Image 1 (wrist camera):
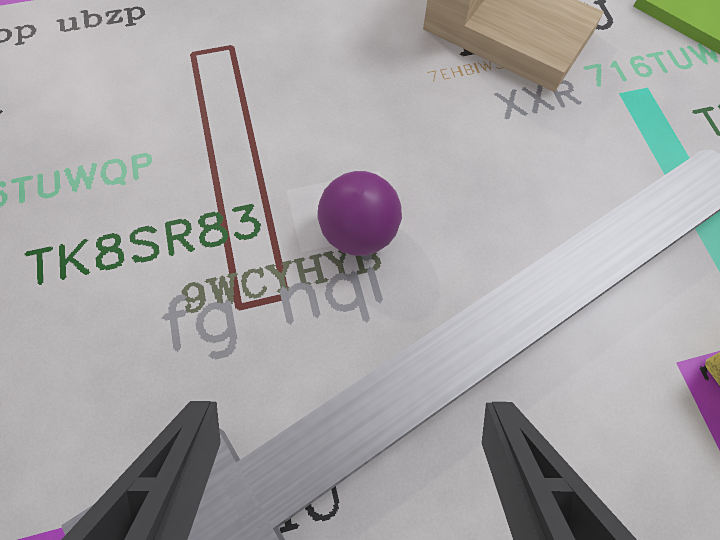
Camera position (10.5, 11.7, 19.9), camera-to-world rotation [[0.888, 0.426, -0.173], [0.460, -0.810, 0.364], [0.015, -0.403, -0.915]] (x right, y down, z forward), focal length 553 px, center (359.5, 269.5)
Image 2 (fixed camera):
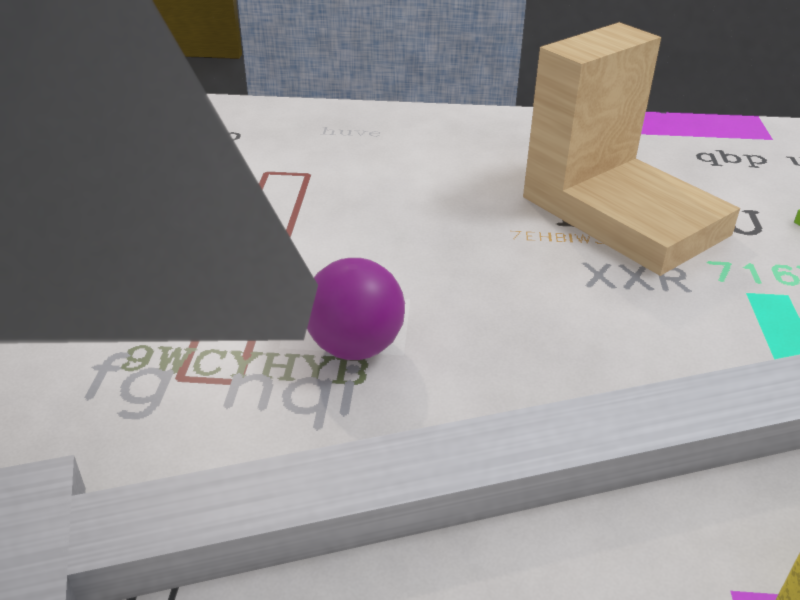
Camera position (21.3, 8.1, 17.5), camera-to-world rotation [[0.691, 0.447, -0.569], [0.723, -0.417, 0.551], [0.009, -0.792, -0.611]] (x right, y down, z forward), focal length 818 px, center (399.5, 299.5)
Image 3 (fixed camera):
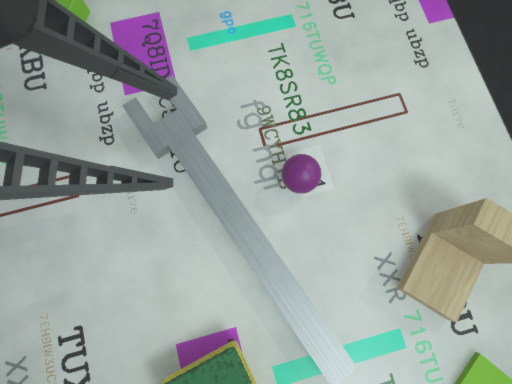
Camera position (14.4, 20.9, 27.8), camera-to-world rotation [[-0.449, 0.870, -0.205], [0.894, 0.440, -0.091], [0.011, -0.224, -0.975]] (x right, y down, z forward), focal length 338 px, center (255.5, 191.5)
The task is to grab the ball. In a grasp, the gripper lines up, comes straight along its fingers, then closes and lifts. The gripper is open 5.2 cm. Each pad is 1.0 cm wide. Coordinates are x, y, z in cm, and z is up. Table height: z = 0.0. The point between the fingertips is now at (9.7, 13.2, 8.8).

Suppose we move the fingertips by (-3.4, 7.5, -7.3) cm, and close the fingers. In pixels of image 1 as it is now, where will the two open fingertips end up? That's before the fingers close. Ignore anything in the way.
(294, 227) and (431, 228)

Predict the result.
It's held firmly, and lifts cleanly.
